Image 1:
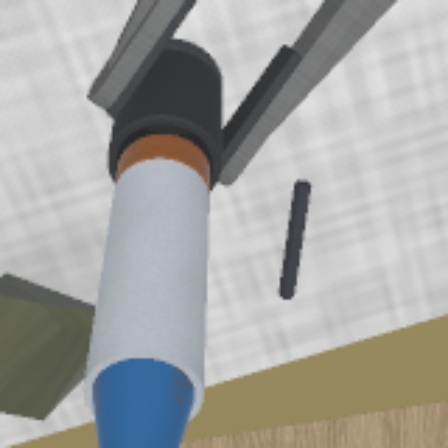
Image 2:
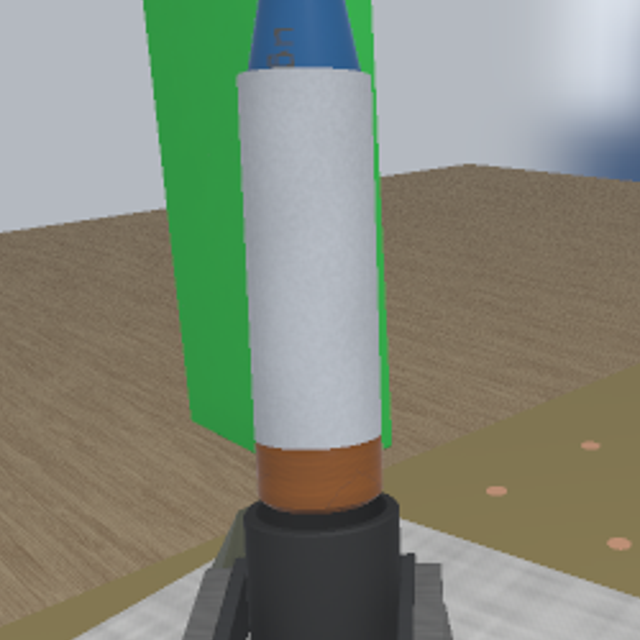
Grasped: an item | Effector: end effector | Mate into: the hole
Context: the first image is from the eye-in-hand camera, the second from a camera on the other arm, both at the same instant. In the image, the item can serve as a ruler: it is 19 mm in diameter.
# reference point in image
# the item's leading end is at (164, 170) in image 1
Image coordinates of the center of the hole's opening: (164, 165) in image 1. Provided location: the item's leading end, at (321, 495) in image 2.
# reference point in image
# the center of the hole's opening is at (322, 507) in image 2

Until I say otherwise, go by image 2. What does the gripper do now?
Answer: It's lined up and straight, so guide it straight in.
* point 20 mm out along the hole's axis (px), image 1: (159, 224)
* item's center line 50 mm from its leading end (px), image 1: (148, 341)
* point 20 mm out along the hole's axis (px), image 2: (316, 378)
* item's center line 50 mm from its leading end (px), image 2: (308, 162)
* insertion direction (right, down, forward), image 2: [0.02, 0.99, 0.15]
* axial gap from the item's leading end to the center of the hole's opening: 1.9 mm
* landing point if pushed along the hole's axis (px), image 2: (321, 507)
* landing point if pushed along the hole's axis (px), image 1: (164, 165)
